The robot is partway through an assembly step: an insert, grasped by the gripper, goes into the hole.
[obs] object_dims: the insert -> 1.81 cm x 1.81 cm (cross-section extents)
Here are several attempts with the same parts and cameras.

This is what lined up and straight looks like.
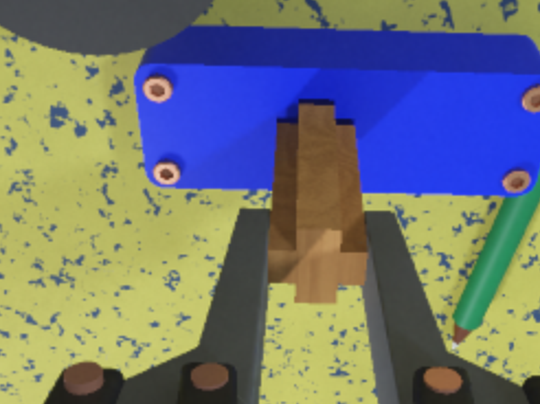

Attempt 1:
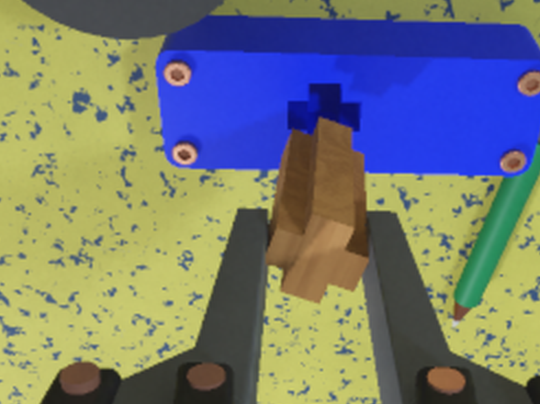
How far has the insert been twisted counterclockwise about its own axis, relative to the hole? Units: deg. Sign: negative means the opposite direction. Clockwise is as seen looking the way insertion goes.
-18
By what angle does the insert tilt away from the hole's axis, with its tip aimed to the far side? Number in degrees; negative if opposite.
8
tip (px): [322, 155]
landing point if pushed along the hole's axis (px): [321, 124]
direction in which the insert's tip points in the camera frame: [0.03, -0.49, 0.87]

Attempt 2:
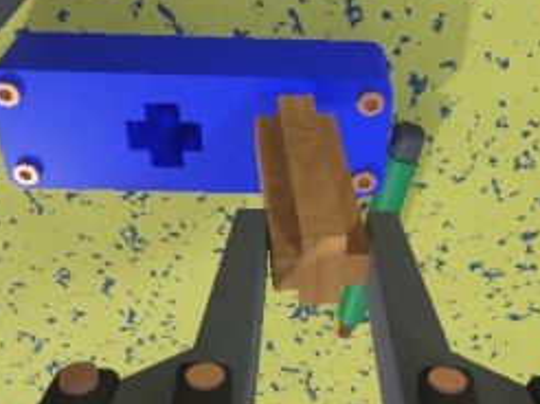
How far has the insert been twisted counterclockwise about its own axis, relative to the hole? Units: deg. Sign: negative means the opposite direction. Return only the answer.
0
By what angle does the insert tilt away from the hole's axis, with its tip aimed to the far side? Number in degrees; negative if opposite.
-4
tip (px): [294, 128]
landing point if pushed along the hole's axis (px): [294, 108]
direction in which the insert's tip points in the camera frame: [-0.14, -0.67, 0.73]

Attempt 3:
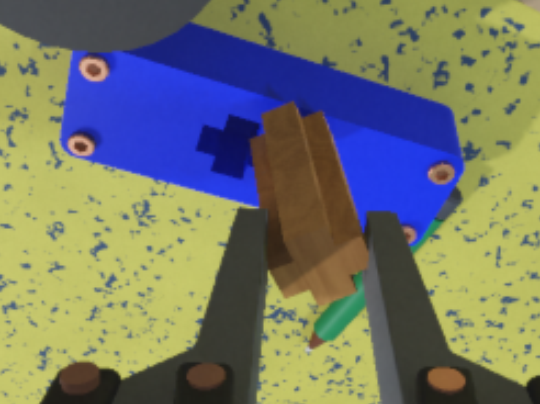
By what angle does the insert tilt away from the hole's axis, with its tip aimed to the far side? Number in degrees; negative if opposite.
6
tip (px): [291, 138]
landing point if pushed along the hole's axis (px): [292, 125]
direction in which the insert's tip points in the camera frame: [-0.15, -0.61, 0.78]

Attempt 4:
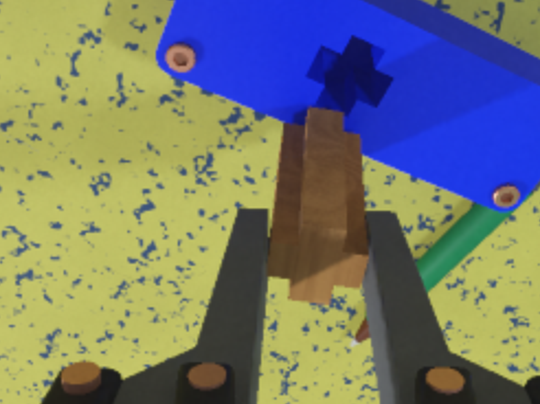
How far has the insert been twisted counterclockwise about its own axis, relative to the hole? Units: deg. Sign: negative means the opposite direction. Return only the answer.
17
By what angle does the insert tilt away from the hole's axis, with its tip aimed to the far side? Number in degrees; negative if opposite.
1
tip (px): [319, 143]
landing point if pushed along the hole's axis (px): [319, 138]
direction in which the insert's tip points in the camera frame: [0.02, -0.58, 0.82]

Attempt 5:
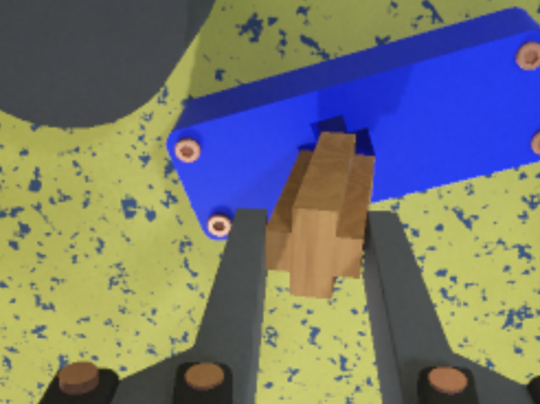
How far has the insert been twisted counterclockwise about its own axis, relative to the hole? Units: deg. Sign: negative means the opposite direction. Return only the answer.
-19
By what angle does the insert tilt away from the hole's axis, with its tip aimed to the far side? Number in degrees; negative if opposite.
5
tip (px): [336, 168]
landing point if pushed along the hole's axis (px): [336, 151]
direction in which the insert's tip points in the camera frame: [0.12, -0.40, 0.91]

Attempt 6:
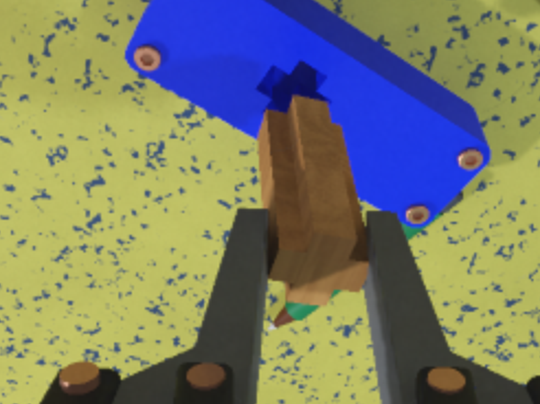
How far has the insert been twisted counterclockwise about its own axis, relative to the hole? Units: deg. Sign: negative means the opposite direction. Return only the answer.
17
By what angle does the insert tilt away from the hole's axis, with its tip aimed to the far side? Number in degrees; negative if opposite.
-4
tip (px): [299, 131]
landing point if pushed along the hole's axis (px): [300, 87]
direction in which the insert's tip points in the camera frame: [-0.10, -0.65, 0.75]

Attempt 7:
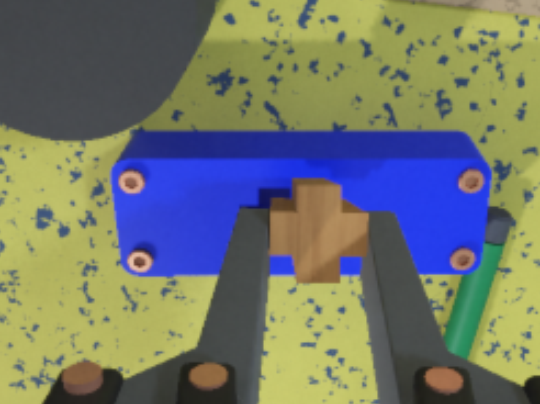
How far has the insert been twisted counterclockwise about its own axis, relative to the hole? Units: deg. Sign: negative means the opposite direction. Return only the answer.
-1
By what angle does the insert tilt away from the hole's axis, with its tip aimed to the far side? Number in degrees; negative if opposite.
21
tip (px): [308, 214]
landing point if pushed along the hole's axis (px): [307, 199]
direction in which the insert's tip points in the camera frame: [-0.05, -0.08, 1.00]
